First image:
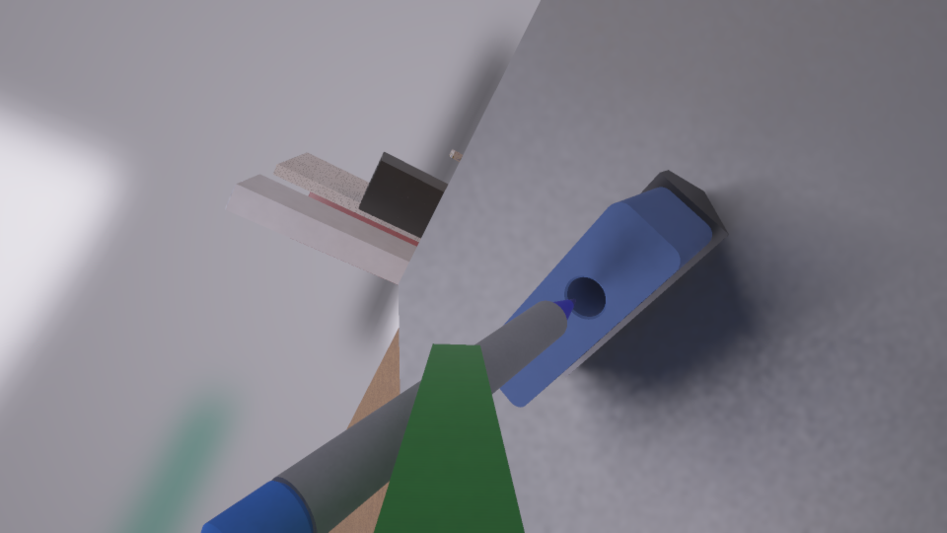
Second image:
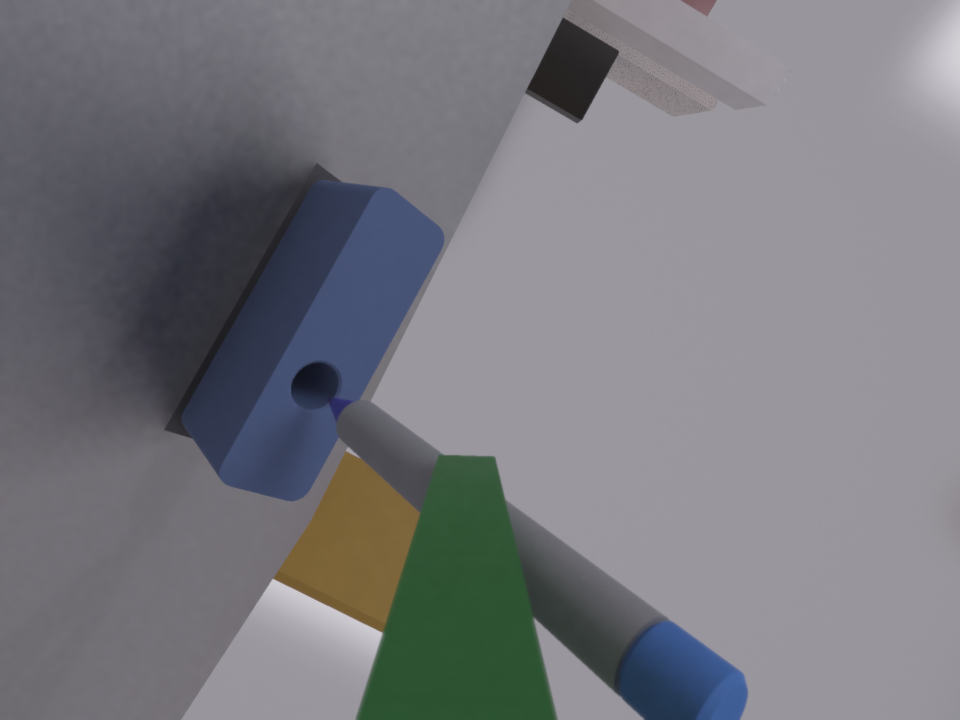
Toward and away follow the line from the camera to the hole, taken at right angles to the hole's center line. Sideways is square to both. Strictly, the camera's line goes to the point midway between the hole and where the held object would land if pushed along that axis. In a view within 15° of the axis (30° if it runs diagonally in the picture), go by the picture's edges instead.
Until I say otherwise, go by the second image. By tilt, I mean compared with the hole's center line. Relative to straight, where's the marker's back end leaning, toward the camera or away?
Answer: It's leaning toward the camera.
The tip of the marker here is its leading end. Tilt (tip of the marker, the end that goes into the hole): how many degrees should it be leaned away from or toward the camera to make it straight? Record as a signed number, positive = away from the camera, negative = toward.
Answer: -2°
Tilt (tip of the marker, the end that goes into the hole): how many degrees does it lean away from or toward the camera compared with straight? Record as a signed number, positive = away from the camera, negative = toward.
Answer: 2°
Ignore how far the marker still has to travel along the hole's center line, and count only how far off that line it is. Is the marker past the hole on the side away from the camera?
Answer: Yes
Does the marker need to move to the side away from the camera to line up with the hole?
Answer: No
